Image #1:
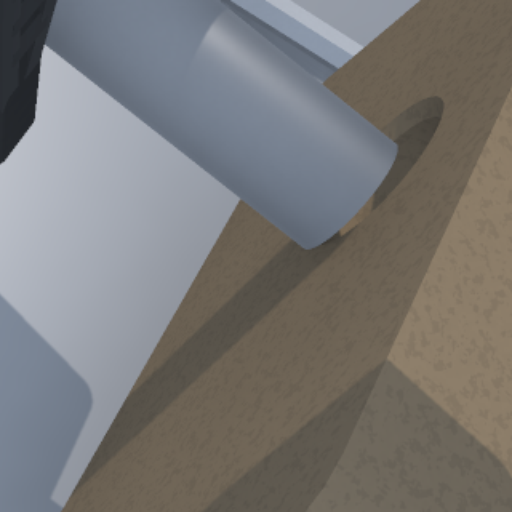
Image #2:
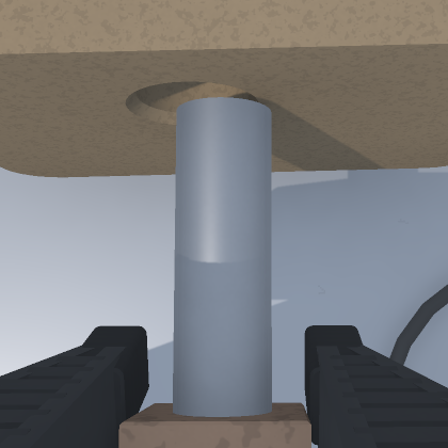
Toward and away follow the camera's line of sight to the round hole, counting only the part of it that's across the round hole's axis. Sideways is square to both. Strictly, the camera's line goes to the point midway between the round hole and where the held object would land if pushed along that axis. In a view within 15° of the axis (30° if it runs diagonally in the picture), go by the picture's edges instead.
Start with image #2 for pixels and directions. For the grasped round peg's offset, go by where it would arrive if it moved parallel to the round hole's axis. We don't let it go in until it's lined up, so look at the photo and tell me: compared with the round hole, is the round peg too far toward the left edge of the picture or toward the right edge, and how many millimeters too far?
Toward the right edge, 5 mm
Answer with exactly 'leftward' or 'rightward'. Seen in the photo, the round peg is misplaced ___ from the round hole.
rightward
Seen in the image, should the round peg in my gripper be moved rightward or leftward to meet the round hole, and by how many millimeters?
Leftward, 5 mm
